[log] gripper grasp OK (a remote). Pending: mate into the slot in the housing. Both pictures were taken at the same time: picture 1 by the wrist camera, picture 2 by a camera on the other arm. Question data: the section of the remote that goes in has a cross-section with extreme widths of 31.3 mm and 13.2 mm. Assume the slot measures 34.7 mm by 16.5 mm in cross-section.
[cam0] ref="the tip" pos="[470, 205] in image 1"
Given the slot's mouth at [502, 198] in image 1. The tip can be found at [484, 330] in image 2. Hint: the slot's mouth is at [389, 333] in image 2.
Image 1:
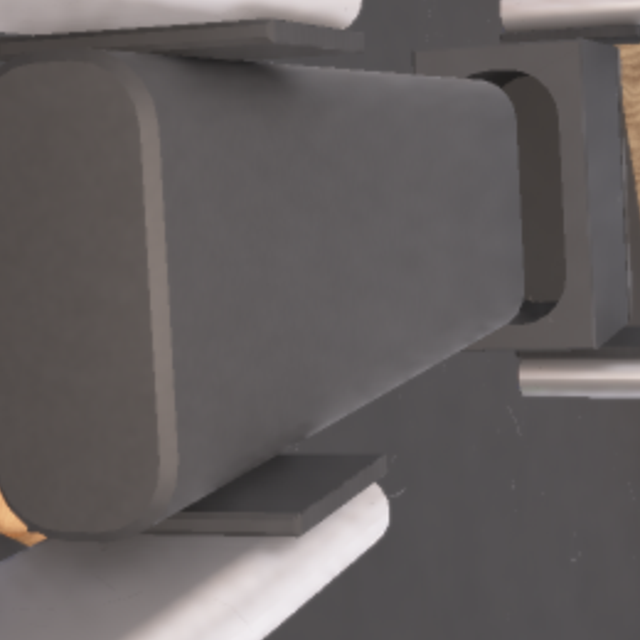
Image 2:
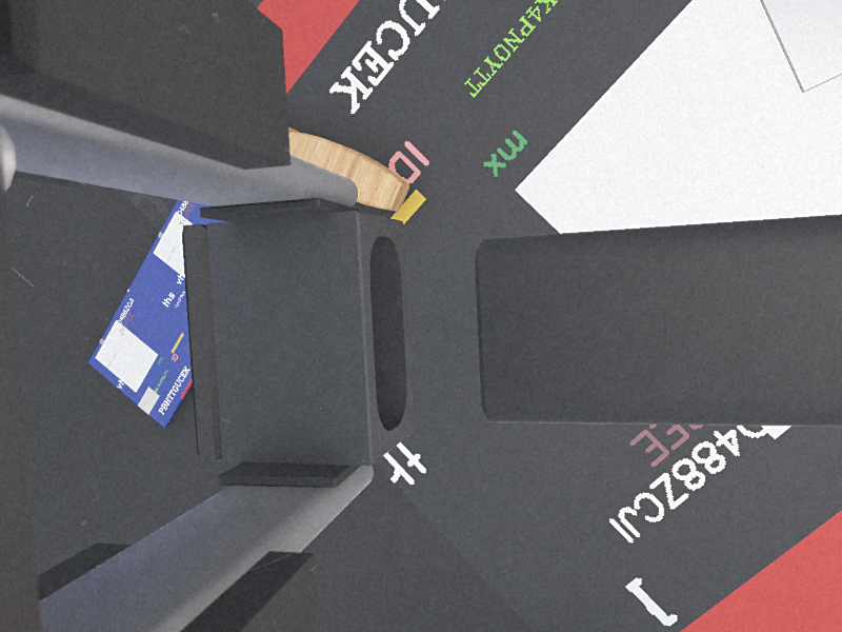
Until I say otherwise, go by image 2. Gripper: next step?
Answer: It's lined up and straight, so guide it straight in.
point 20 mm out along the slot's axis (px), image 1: [465, 206]
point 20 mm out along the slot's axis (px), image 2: [499, 329]
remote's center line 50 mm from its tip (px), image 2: [811, 321]
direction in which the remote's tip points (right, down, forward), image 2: [-0.96, 0.03, 0.29]
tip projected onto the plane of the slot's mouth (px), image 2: [389, 333]
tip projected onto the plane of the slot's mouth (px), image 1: [502, 198]
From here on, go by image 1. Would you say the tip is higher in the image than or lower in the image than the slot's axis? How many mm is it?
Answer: 0 mm
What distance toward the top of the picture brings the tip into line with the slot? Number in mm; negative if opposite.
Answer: 0
